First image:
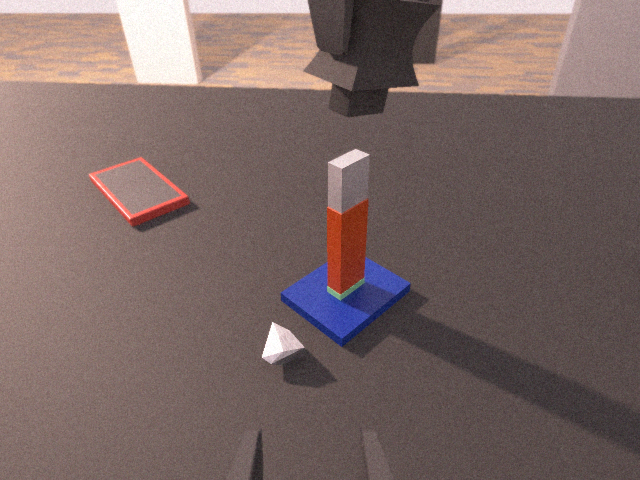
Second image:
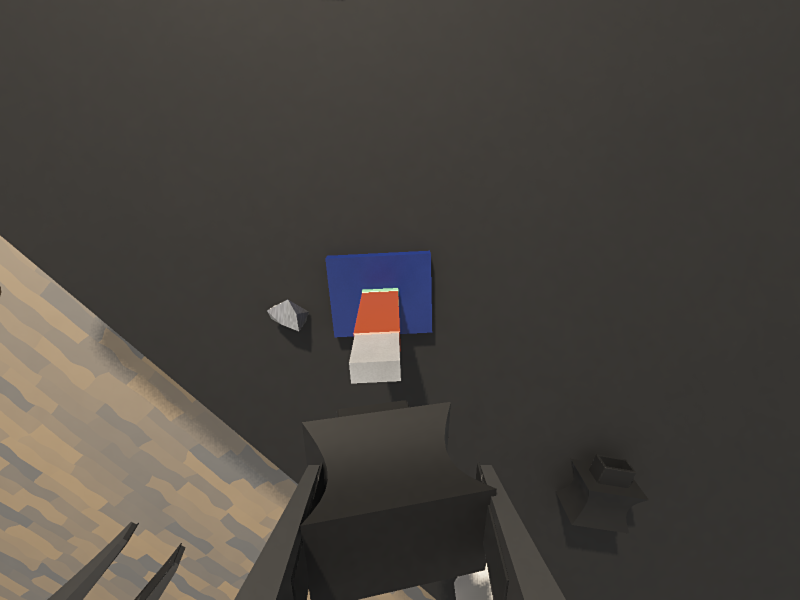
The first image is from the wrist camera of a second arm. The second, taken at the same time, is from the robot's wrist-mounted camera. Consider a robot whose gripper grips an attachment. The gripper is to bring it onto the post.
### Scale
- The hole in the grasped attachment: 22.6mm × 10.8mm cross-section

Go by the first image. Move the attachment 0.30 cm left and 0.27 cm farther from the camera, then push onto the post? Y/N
No. Swing the attachment's tail end 10° left and 6° closer to the camera, pivoting on its leading end. Turn it 3° counterclockwise, as seen from its tail end. Then make that move, and guide it straight on.

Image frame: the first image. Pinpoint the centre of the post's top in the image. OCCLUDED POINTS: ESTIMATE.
(348, 158)

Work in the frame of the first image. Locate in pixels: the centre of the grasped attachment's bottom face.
(356, 110)

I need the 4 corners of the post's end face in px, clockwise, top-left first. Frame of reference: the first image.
(327, 162), (355, 148), (369, 154), (341, 168)

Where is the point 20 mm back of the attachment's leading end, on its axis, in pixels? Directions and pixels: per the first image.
(364, 69)

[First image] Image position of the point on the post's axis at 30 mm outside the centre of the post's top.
(350, 104)

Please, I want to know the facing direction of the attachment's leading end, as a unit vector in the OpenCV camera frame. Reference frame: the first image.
[-0.15, 0.84, 0.53]

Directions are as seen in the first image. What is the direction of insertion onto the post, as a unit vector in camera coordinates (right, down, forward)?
[0.03, 0.79, 0.61]

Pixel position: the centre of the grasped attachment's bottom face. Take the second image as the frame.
(372, 419)

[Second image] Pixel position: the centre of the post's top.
(375, 372)

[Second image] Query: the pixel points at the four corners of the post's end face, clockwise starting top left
(349, 363), (399, 360), (400, 381), (351, 383)

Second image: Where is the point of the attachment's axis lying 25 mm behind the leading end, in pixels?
(384, 471)

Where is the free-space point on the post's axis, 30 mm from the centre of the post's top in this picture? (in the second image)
(372, 414)

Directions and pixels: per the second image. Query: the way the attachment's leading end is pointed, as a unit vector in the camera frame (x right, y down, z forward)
[-0.21, -0.39, 0.90]

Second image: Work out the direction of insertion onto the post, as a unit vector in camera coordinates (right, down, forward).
[-0.02, -0.35, 0.94]

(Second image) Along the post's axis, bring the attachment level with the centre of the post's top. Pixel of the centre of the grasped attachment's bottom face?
(375, 380)

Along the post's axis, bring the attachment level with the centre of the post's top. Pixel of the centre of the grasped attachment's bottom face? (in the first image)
(354, 160)

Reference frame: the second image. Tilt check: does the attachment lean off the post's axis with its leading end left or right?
left
